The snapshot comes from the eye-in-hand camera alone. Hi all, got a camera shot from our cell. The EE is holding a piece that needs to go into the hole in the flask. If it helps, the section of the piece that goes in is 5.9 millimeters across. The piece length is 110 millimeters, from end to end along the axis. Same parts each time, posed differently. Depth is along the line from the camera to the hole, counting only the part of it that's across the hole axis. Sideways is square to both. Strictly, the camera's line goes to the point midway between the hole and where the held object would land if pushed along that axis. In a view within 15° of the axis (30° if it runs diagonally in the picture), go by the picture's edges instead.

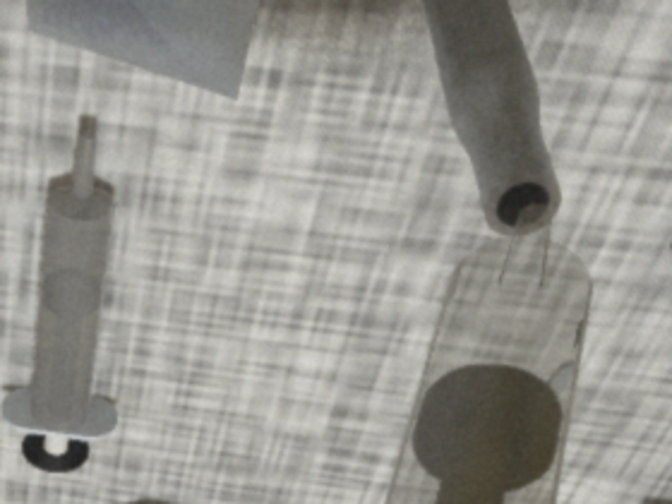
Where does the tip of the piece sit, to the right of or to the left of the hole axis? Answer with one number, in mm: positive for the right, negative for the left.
+1.2
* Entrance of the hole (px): [522, 205]
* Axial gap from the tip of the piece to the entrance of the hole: 4.4 mm

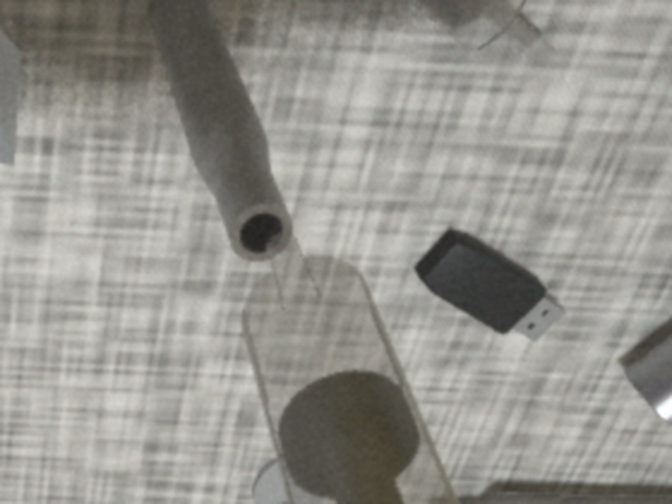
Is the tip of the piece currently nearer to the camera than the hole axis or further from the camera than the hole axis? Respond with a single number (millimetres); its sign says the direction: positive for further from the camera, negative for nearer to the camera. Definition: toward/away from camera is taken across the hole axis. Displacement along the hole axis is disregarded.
-4.6
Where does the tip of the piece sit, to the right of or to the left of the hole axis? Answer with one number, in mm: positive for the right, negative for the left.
+2.4
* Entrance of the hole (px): [261, 233]
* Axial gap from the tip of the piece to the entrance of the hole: 14.5 mm

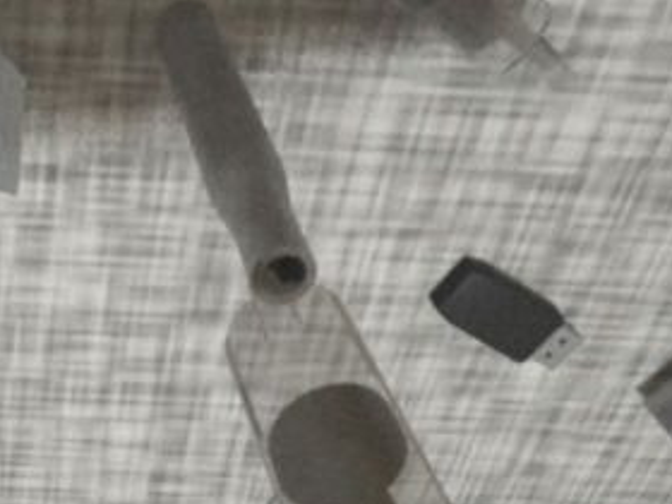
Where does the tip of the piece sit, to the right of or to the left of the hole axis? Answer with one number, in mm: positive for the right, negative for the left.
-3.6
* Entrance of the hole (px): [283, 275]
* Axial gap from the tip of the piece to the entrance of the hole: 0.2 mm

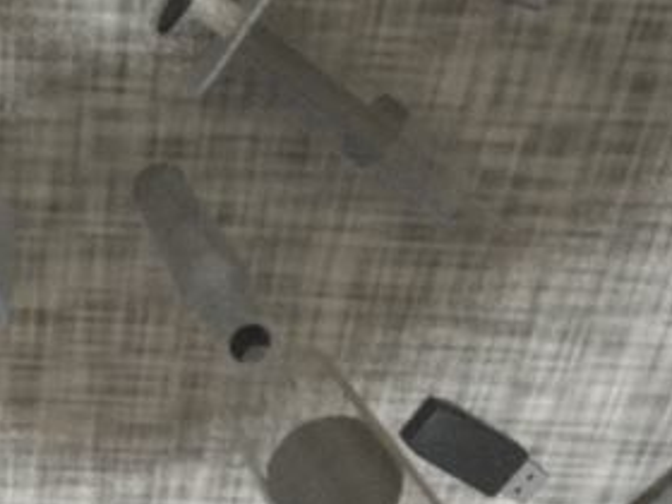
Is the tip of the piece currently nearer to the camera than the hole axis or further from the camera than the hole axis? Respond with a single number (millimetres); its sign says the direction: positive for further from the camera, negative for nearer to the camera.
-0.5
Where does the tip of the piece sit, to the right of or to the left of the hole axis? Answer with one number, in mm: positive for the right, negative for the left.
-0.1
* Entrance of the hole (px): [250, 344]
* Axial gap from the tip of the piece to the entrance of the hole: 8.0 mm
